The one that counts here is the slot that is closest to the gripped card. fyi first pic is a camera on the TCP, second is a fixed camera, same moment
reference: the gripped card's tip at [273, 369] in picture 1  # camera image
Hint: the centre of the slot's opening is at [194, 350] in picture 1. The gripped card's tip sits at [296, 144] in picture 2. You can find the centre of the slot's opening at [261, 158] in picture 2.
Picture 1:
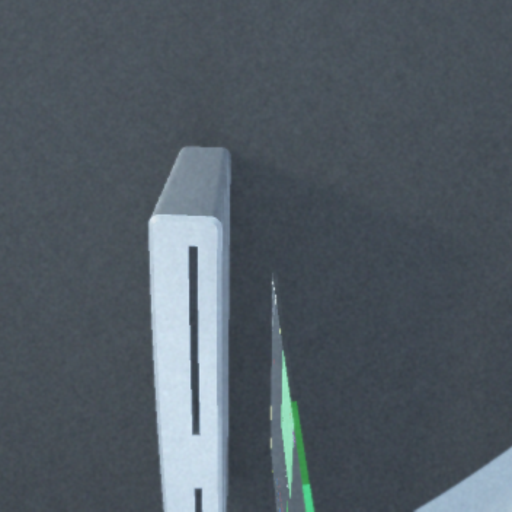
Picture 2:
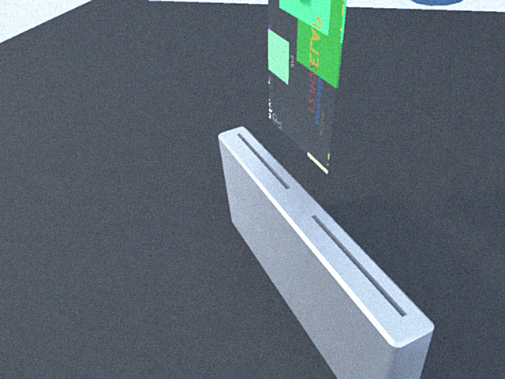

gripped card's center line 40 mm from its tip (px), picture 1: [288, 498]
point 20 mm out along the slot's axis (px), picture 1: [186, 400]
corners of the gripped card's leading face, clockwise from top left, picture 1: [272, 277], [276, 277], [274, 443], [270, 443]
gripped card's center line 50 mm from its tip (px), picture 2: [300, 42]
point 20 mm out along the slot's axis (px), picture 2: [257, 122]
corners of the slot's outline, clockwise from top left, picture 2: [236, 134], [240, 133], [290, 187], [286, 189]
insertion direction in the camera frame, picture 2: [0.09, 0.77, 0.63]
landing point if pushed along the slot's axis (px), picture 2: [296, 149]
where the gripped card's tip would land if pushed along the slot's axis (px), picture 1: [273, 361]

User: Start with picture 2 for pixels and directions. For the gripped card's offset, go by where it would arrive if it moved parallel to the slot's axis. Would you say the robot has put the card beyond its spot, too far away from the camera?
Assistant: Yes

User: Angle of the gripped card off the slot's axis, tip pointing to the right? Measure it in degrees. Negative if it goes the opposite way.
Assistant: -3

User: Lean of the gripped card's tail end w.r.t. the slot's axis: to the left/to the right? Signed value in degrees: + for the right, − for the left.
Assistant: 3

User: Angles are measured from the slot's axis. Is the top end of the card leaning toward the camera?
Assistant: Yes

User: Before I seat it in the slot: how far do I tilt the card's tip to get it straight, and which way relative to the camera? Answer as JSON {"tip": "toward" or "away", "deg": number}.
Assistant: {"tip": "toward", "deg": 2}

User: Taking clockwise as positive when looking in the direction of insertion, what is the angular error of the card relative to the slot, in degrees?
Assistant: -2°

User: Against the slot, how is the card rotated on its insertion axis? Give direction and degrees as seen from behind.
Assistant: Anticlockwise 2°

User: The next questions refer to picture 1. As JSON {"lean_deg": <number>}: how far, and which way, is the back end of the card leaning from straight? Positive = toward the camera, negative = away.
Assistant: {"lean_deg": -4}

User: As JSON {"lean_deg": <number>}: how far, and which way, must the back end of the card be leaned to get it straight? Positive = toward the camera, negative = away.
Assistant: {"lean_deg": 4}
